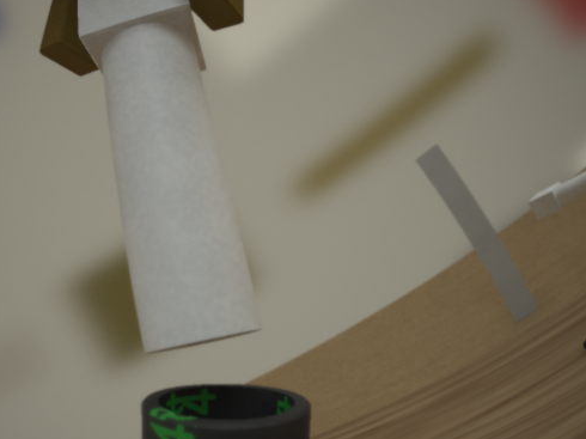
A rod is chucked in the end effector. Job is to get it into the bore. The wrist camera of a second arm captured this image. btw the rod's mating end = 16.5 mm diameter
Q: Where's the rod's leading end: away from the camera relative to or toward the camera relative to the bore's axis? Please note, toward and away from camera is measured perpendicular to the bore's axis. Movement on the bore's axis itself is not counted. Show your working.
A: Tip at [203, 342], bore at [226, 400]
Gap along the axis ≈ 7.2 mm
Pushed straight in, it lands at [203, 393]
Its miss has a component of 7.1 px away from the camera
Scale that way ≈ 1.76 px/mm
Offset = 7.1 / 1.76 = 4.0 mm
Final answer: away
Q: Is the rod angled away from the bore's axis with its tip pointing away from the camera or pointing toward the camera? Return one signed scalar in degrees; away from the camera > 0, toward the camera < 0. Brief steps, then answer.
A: If it were straight, the rod would be seen about 83° from end-on
It's seen about 92° from end-on
Its rear end leans 92 - 83 = 9° away from the camera, so its tip points toward the camera
Final answer: -9
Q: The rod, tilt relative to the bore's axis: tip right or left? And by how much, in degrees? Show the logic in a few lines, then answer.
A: Tip at [203, 342]
50 mm back along its center line: [147, 52]
If it were straight, that would be at [211, 21]
The difference has a component of 66.0 px left
At about 5.84 px/mm, that's 66.0 / 5.84 = 11.3 mm
Its rear end leans asin(11.3 / 50) = 13° that way, so its tip points right
Final answer: right, 13 degrees
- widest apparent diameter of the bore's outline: 137 px
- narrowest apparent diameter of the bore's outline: 34 px
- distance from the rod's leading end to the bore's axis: 5.1 mm
